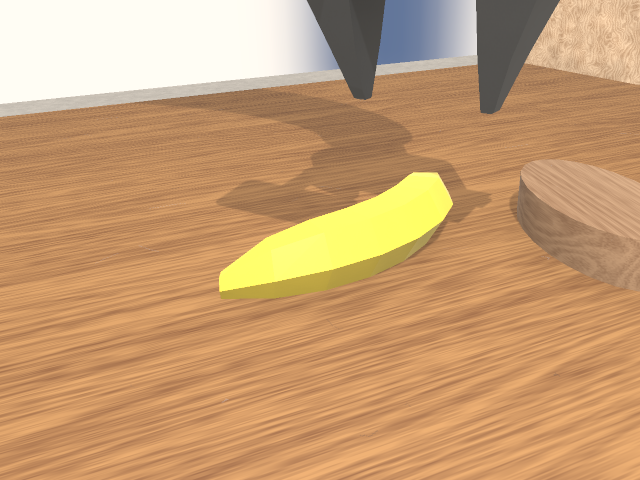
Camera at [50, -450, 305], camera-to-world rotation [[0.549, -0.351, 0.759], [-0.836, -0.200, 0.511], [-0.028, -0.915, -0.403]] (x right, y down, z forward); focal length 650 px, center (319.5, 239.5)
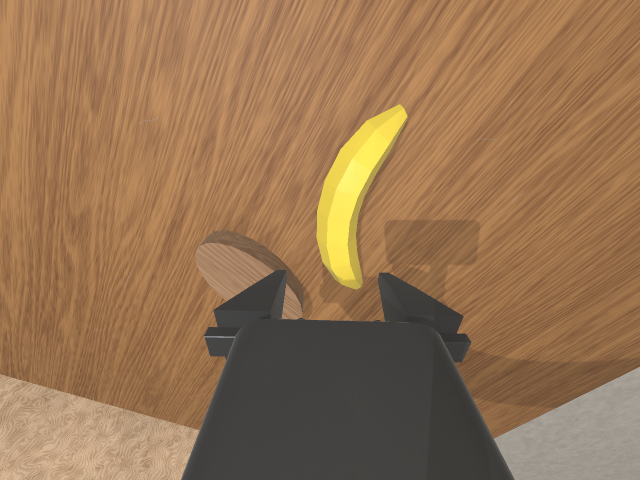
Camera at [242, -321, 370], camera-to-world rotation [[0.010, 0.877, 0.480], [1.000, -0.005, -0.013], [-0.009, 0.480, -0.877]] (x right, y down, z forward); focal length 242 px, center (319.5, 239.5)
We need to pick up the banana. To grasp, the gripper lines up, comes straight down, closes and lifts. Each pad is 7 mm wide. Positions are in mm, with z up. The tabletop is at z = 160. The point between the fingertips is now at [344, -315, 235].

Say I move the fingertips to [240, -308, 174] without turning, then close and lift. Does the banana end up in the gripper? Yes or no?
No

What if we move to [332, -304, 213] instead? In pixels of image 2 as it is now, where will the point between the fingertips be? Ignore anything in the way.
[345, 243]

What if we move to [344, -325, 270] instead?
[316, 312]

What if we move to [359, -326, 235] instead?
[316, 292]

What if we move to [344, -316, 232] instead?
[331, 272]

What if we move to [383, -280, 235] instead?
[377, 317]

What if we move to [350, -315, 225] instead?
[332, 273]

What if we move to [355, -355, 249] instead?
[272, 301]

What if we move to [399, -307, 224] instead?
[340, 320]
